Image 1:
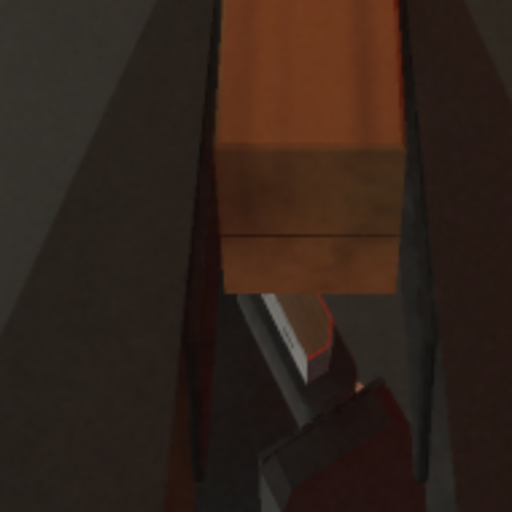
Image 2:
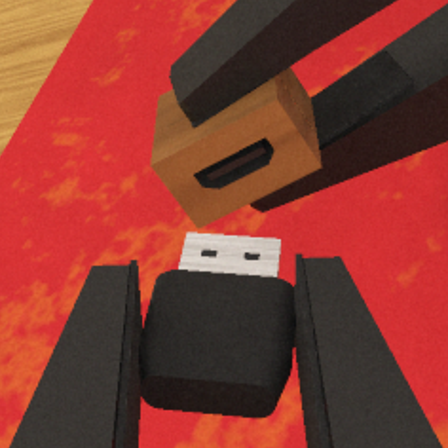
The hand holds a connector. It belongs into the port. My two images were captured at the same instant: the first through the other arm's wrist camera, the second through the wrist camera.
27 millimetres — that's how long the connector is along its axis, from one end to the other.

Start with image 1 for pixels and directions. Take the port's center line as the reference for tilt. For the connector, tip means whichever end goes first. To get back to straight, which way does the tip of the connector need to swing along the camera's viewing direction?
Away from the camera
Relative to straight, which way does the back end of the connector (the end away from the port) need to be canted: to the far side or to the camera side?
Camera side
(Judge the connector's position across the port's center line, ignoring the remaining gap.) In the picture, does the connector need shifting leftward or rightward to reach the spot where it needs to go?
It needs shifting rightward.
